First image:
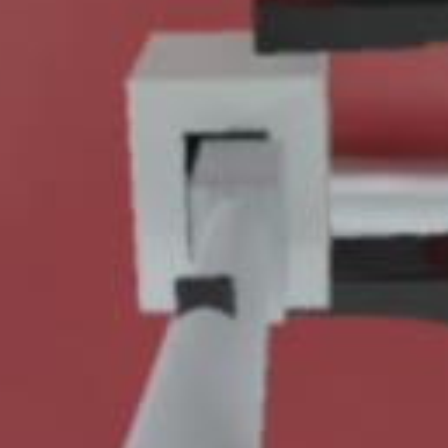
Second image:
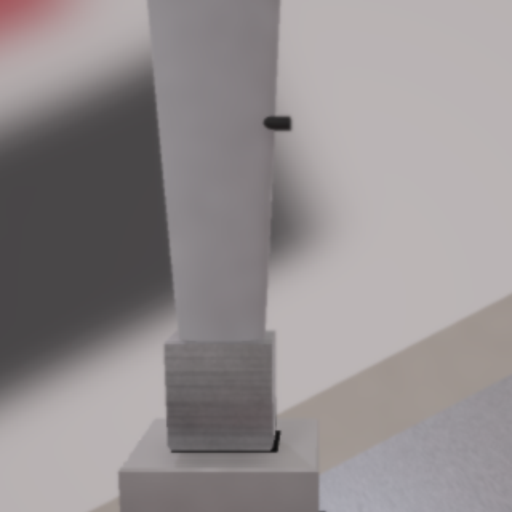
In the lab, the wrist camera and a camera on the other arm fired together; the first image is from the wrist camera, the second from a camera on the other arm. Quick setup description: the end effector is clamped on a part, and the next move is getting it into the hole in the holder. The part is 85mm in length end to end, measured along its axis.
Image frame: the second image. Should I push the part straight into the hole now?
Not yet. Shift the part 0.6 mm right and 2.2 mm to the far side. Then push it straight in.
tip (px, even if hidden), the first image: (246, 201)
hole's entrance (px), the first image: (228, 196)
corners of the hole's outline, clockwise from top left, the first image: (182, 131), (269, 130), (274, 260), (189, 262)
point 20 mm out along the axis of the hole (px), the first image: (214, 260)
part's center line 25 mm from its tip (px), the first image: (230, 284)
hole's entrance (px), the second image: (228, 441)
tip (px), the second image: (224, 439)
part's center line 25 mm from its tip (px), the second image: (220, 286)
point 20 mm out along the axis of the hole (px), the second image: (225, 321)
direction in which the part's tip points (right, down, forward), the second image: [0.00, 0.99, 0.17]
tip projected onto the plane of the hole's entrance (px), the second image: (224, 446)
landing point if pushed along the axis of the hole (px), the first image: (247, 198)
